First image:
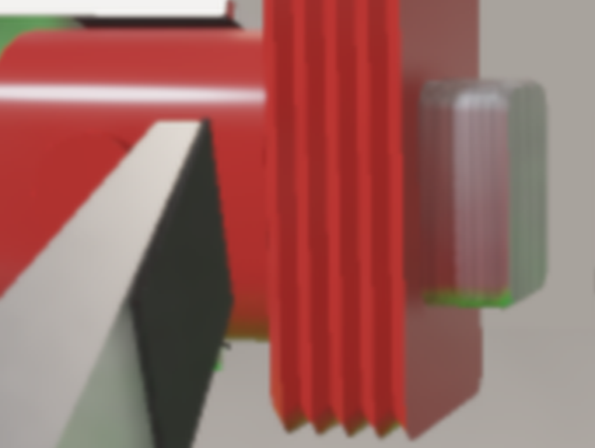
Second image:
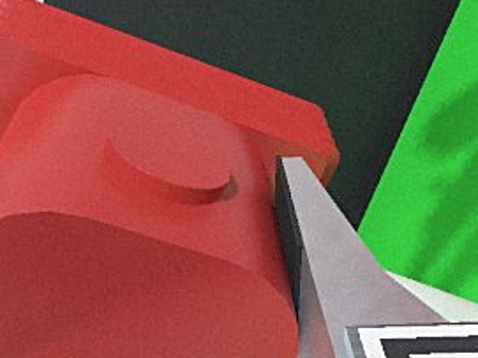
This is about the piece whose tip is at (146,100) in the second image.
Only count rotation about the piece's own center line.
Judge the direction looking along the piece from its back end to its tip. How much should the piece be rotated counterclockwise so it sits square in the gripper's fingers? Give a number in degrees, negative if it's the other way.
22
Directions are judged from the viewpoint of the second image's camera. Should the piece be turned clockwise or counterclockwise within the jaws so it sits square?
Counterclockwise
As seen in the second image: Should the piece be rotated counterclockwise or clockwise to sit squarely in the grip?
Counterclockwise
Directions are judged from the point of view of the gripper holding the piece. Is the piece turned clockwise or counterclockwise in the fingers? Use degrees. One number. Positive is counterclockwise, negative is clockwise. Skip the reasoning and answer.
-22
